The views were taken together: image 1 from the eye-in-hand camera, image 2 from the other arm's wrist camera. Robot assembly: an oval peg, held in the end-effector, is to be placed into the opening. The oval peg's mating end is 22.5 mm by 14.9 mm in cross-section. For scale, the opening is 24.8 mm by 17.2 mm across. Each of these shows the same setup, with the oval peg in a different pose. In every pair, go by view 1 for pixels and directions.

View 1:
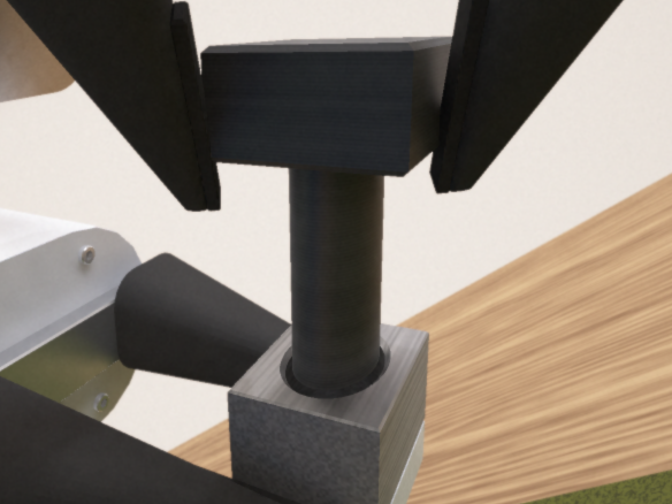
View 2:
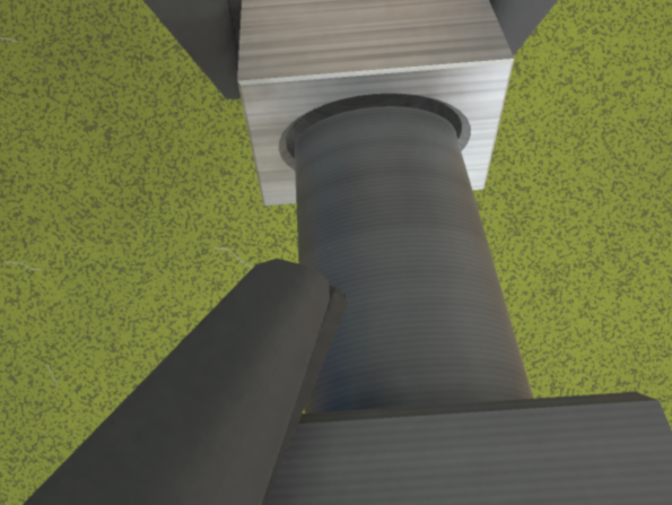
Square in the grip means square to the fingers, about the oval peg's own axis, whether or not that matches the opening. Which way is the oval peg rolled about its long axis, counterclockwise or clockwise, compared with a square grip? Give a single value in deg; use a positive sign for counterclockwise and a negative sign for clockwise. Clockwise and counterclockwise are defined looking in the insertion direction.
-26
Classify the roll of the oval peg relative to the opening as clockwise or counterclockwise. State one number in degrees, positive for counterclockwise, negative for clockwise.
0
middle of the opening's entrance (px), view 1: (336, 358)

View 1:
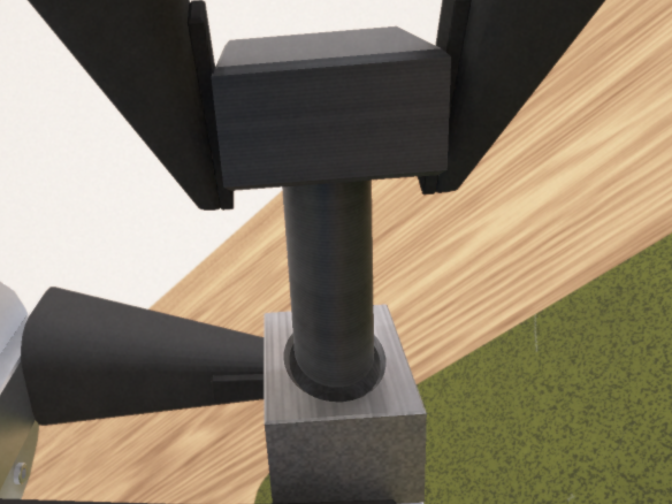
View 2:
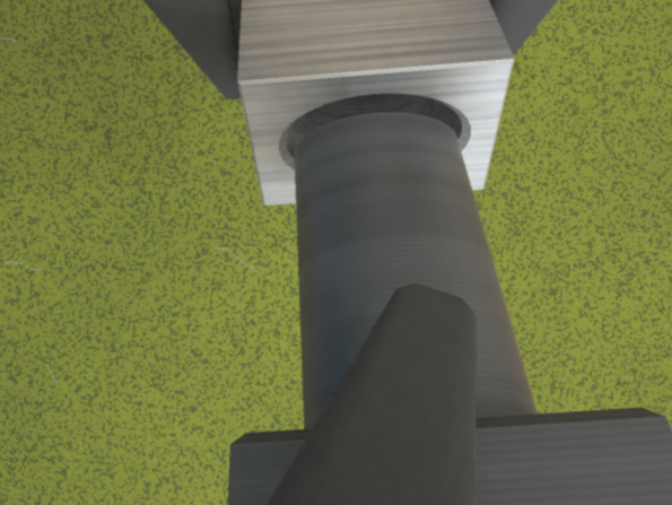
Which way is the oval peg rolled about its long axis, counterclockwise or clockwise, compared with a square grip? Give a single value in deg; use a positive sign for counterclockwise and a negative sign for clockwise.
0
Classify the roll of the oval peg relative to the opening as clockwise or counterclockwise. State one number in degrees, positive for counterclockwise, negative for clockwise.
0
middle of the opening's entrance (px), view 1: (333, 355)

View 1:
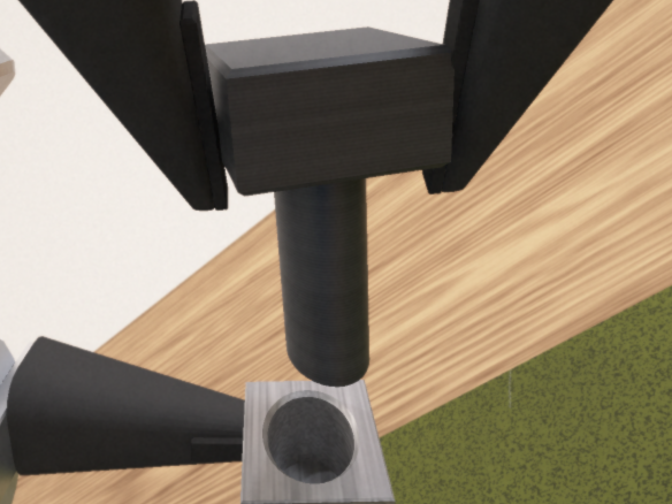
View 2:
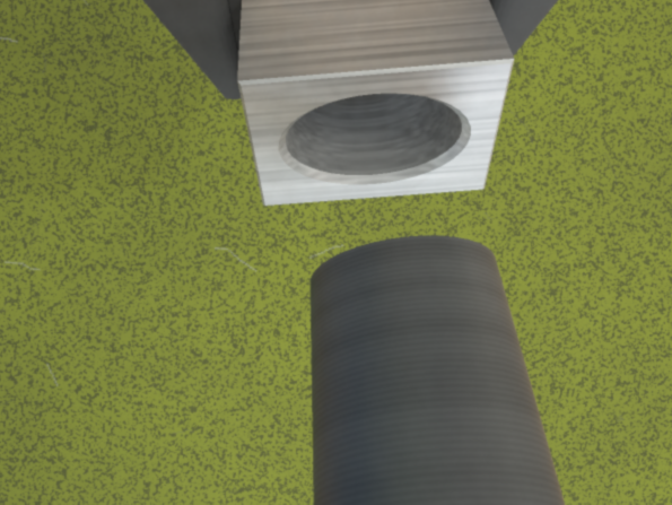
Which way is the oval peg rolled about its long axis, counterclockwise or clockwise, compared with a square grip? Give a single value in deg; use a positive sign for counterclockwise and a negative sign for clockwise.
12
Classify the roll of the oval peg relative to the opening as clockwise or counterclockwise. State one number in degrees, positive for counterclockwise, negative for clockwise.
12
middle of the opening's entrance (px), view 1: (310, 432)
